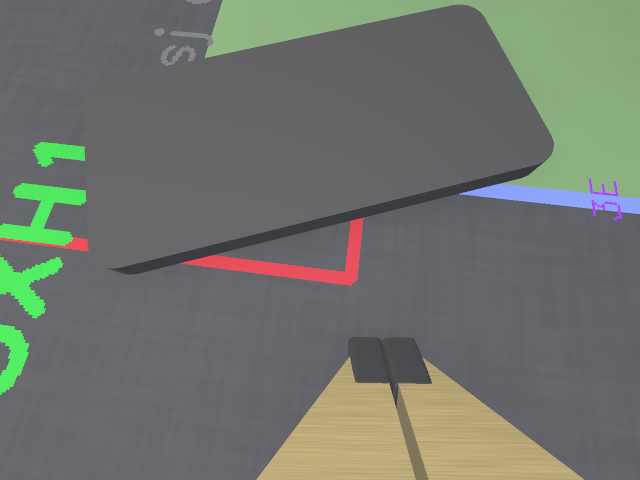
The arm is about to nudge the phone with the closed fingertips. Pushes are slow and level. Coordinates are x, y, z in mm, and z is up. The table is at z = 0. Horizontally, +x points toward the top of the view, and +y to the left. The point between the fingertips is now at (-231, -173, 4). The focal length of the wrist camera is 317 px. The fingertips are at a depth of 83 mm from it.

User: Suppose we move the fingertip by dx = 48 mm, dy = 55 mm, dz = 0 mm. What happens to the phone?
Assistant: It slides, and turns clockwise by about 20° (seen from above).

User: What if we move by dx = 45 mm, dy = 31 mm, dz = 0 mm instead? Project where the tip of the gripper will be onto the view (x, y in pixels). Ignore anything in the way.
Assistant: (268, 200)

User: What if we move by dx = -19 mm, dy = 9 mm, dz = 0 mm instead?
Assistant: (348, 443)
